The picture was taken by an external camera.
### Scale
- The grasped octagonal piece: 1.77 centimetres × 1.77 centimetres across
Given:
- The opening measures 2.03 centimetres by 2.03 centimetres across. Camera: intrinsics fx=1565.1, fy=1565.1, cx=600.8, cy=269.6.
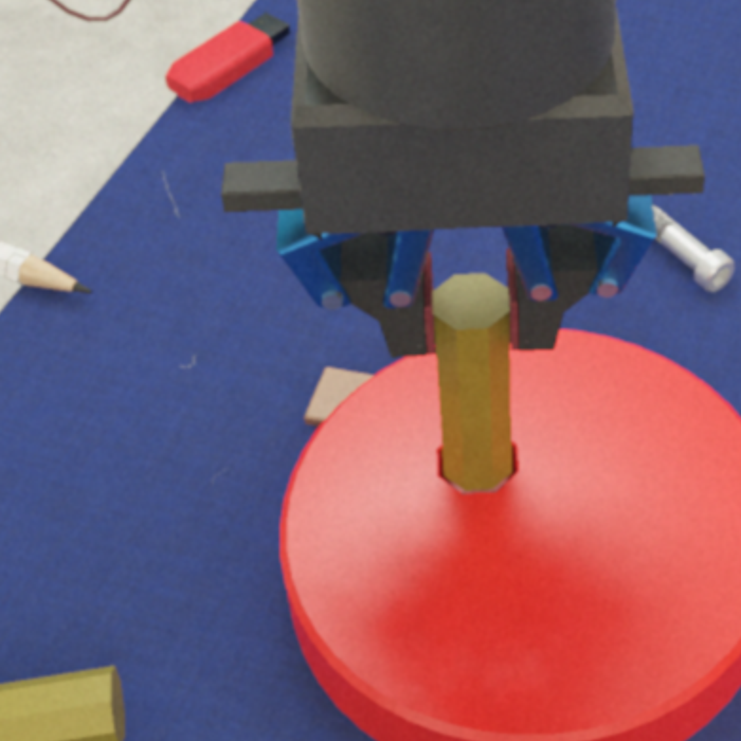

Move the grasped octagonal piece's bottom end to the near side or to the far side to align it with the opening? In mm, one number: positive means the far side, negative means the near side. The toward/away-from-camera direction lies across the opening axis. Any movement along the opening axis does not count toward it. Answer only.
1.0
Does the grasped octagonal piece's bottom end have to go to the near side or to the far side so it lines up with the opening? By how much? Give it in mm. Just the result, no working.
Far side, 1.0 mm
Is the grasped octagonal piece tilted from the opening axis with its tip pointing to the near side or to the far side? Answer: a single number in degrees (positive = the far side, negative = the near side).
0
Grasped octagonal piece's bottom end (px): [477, 462]
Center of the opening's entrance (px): [477, 460]
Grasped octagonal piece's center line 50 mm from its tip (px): [472, 334]
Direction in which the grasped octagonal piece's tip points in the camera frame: [-0.03, 0.70, 0.71]
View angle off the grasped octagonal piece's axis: 38°
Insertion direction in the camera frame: [-0.03, 0.70, 0.71]
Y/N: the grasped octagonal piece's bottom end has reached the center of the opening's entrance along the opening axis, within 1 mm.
Yes
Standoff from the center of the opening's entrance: 0.2 mm
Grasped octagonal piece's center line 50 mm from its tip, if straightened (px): [472, 335]
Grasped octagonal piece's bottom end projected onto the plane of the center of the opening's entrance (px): [477, 463]
